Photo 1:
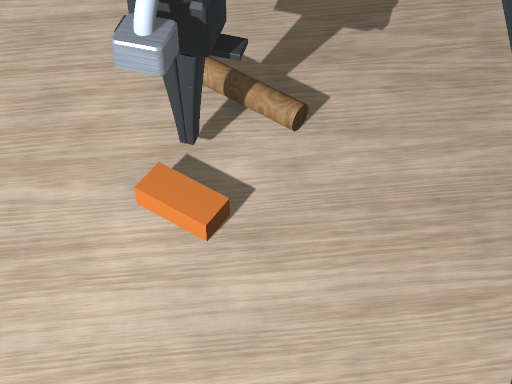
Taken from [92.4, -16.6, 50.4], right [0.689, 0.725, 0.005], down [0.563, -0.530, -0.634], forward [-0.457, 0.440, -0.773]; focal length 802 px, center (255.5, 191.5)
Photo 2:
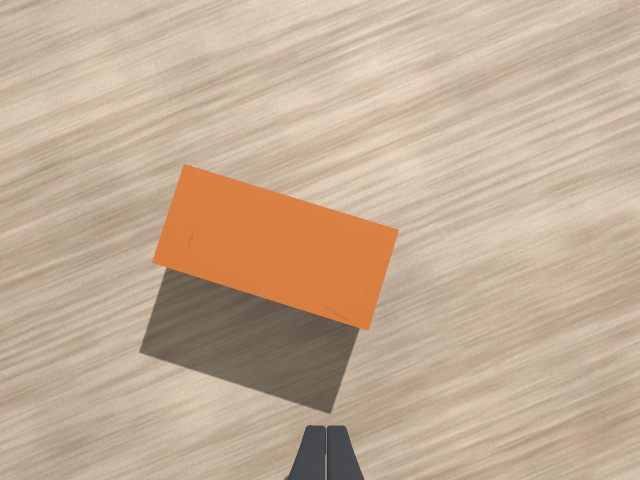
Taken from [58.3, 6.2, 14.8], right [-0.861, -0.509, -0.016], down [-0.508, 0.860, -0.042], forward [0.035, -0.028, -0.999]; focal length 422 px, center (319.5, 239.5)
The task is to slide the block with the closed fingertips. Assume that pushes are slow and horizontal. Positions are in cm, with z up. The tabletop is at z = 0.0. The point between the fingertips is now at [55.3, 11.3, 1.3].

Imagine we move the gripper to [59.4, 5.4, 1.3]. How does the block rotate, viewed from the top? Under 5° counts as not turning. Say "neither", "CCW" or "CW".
CCW
